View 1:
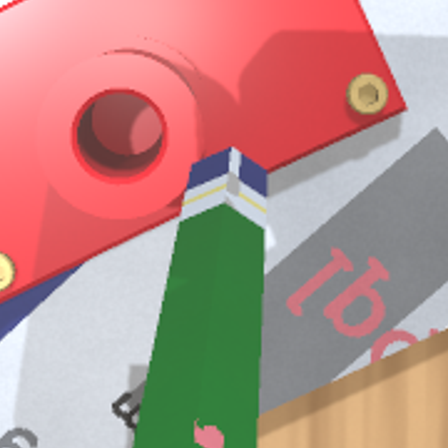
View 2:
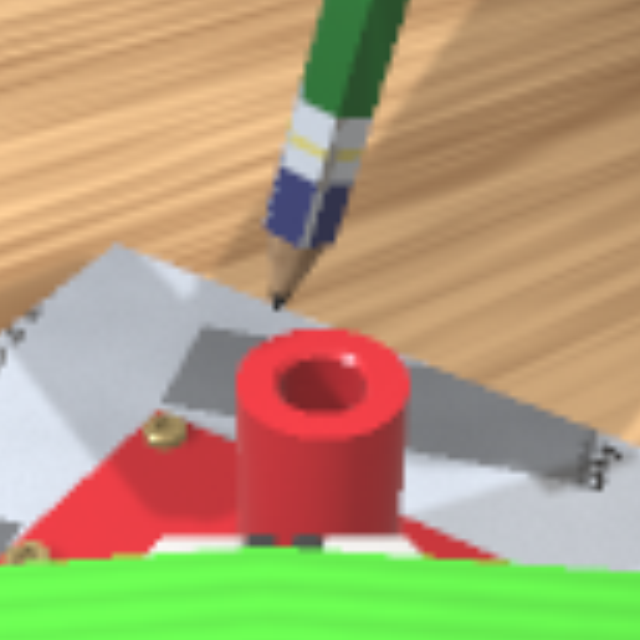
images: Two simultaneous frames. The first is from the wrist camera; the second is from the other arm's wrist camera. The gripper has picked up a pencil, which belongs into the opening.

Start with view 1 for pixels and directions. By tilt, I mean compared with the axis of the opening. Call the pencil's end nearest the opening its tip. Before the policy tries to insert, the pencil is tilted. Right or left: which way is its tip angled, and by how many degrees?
Right, 5 degrees

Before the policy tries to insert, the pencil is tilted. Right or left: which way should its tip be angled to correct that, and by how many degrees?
Left, 5 degrees

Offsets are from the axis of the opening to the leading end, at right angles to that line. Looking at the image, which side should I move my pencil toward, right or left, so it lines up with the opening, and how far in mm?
Left, 15.1 mm

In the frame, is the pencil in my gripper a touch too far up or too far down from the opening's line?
down

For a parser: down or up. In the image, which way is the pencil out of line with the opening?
down

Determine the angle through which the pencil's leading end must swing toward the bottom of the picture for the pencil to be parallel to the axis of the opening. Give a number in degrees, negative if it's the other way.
13
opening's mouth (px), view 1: (119, 136)
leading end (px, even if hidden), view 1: (232, 153)
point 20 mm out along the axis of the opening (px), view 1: (112, 151)
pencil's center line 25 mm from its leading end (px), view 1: (223, 222)
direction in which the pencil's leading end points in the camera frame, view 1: [0.05, -0.50, 0.86]
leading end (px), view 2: (276, 308)
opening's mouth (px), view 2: (322, 381)
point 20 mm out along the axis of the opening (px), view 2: (325, 255)
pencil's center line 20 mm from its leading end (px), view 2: (312, 184)
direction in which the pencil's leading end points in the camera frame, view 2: [-0.26, 0.79, 0.56]
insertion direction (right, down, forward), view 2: [-0.03, 0.78, 0.62]
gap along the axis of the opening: 1.3 mm
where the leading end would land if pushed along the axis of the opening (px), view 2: (276, 315)
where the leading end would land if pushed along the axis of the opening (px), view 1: (231, 152)

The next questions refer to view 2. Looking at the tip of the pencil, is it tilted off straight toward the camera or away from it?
Toward

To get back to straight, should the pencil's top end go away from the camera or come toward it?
Toward

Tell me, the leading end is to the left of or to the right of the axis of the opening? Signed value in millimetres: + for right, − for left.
-6.2

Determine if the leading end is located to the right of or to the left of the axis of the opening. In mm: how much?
6.2 mm left

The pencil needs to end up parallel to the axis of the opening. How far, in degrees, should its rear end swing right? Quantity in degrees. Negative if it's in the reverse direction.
-13

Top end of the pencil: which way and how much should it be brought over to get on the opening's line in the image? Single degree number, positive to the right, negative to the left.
-13°
